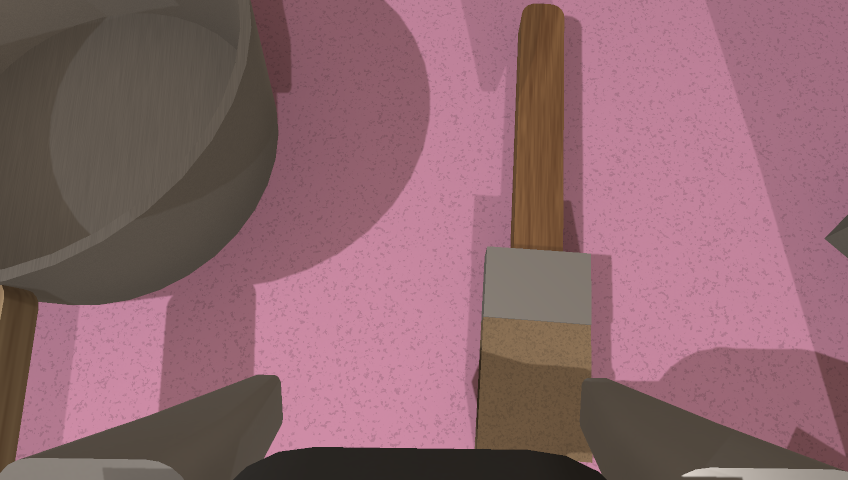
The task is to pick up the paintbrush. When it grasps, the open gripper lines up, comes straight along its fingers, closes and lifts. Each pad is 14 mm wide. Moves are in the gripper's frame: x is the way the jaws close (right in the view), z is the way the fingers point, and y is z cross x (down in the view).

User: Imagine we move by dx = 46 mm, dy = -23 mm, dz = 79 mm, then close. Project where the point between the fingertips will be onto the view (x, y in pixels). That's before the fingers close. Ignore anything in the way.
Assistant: (558, 241)

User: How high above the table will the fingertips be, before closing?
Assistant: 11 mm

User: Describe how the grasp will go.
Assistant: It's held firmly, and lifts cleanly.
